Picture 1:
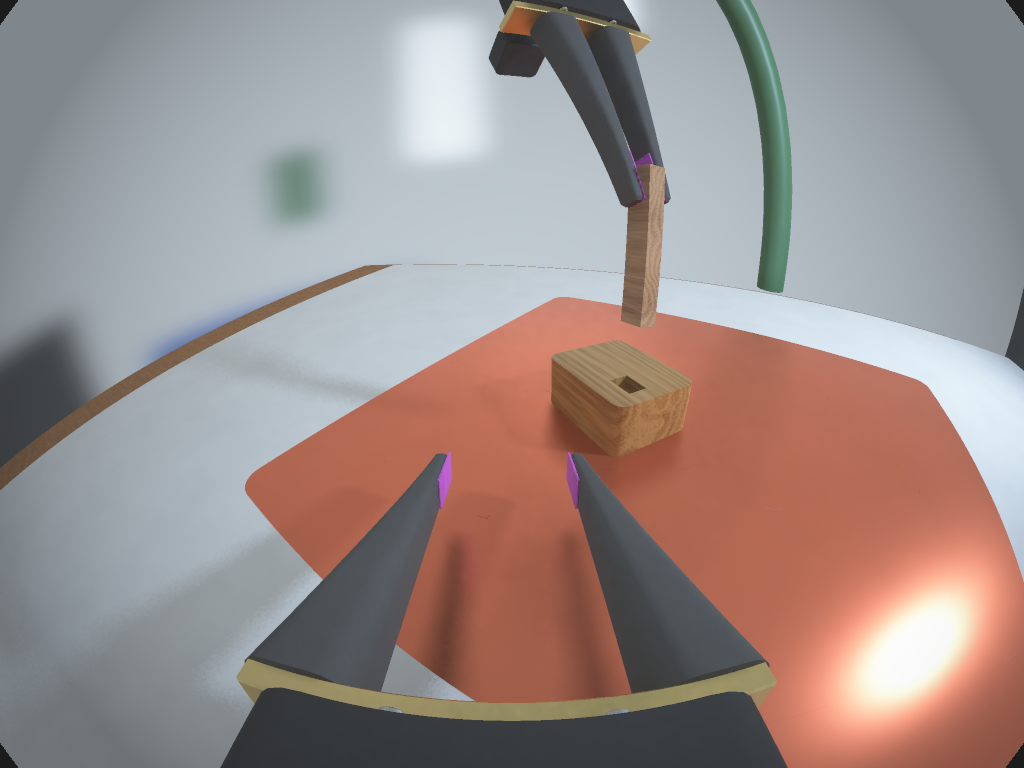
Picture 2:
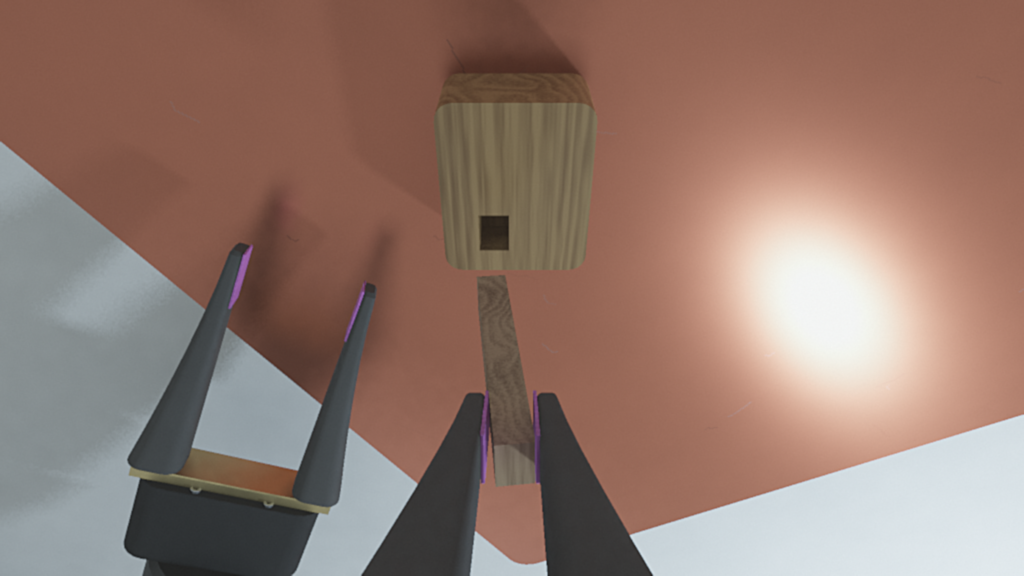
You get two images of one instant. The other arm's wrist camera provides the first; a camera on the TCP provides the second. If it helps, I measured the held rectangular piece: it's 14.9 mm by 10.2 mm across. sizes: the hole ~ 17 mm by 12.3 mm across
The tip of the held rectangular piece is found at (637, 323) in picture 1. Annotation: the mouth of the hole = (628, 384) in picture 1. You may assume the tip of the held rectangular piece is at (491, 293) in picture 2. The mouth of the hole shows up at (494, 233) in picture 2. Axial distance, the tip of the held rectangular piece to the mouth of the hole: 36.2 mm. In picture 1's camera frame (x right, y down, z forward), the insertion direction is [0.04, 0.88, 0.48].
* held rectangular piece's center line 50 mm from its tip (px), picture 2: (504, 386)
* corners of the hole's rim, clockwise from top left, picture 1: (610, 380), (626, 375), (646, 388), (629, 393)
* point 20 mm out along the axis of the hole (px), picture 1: (631, 351)
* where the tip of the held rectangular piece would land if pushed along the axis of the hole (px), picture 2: (494, 238)
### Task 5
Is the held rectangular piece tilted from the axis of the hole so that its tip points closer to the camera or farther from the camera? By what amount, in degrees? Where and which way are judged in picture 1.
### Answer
closer, 8.3 degrees
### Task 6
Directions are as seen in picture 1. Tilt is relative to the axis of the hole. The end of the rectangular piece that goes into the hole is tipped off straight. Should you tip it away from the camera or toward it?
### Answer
away
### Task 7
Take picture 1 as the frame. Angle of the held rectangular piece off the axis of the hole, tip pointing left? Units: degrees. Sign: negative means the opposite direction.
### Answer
0.8
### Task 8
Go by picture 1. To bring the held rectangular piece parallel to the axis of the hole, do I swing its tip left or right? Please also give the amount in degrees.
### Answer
right, 0.8 degrees
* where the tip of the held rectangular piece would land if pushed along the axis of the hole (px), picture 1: (631, 386)
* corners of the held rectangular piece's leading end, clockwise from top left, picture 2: (476, 276), (505, 274), (505, 309), (478, 311)
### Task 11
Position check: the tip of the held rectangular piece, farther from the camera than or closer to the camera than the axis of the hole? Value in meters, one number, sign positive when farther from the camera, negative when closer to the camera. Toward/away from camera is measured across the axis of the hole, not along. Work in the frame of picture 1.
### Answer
-0.002
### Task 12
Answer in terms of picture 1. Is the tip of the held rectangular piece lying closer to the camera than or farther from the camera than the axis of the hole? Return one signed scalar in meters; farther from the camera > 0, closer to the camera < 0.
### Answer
-0.002
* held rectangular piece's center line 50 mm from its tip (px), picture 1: (645, 224)
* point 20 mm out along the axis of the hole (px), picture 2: (492, 261)
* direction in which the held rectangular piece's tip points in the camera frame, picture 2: [-0.11, -0.53, 0.84]
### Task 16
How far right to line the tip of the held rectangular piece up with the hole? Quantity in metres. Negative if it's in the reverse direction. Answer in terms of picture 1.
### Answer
-0.002
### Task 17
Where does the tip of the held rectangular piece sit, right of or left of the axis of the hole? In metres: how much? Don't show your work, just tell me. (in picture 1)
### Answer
right, 0.002 m
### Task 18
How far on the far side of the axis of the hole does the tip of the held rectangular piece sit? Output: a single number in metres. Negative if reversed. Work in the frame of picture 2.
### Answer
0.002
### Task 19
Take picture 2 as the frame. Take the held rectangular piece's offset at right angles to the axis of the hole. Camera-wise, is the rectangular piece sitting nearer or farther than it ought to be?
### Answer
farther
